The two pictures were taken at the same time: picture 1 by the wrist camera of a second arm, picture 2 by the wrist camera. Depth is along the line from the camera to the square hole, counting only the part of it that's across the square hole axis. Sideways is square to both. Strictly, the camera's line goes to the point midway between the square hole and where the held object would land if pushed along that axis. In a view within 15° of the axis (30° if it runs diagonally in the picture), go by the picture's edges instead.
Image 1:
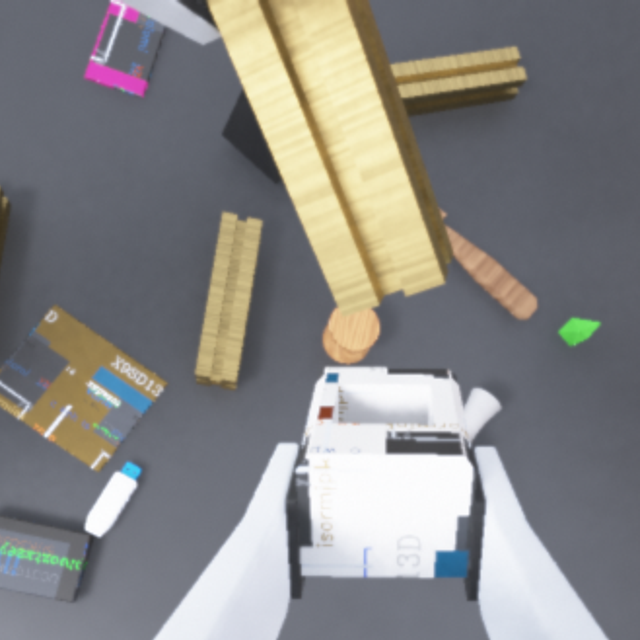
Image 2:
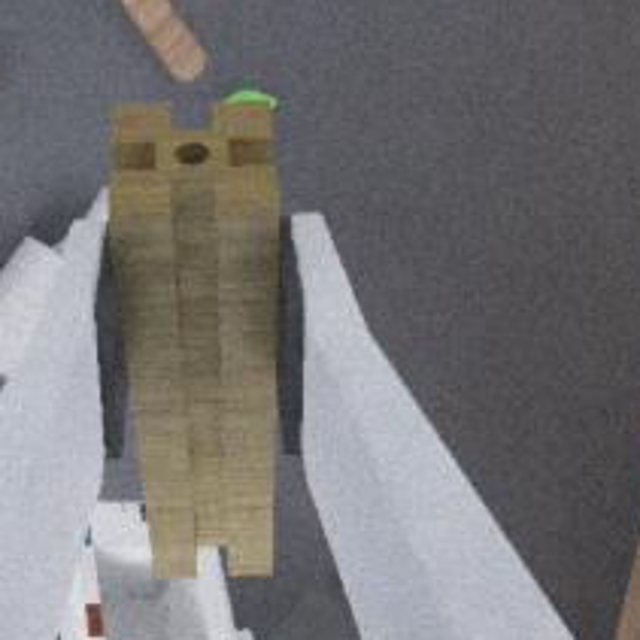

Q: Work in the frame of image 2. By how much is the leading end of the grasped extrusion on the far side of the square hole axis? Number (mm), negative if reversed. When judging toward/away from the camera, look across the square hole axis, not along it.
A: +1.6
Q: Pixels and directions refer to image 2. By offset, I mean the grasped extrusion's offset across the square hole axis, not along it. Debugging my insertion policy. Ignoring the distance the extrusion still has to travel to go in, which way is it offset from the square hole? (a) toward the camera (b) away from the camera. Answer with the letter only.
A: b
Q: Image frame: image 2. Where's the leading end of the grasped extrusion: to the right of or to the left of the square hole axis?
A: Right
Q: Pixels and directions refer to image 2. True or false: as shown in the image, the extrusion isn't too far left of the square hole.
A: True
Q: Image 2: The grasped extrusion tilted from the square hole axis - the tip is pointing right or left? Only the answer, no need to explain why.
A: Right
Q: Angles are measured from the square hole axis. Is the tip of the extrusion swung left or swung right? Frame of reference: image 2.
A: It's swung right.
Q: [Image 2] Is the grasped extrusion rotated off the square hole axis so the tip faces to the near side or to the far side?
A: Far side
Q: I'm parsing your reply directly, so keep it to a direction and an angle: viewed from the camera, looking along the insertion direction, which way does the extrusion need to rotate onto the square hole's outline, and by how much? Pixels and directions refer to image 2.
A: counterclockwise 9.3°
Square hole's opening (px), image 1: (383, 403)
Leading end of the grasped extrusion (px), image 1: (400, 283)
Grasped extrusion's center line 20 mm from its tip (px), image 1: (360, 179)
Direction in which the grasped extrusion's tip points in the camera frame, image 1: [0.36, 0.82, 0.45]
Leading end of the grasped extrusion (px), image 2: (211, 524)
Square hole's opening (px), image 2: (150, 595)
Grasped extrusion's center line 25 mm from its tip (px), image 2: (207, 442)
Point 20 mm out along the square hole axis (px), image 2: (186, 538)
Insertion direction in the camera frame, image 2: [-0.35, 0.70, 0.62]
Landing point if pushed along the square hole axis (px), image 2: (165, 597)
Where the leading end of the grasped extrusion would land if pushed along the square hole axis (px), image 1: (397, 404)
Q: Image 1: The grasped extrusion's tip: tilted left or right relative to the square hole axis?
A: Right
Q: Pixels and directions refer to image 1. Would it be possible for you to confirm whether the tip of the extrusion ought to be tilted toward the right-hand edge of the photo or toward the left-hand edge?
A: It ought to be tilted toward the left-hand edge.
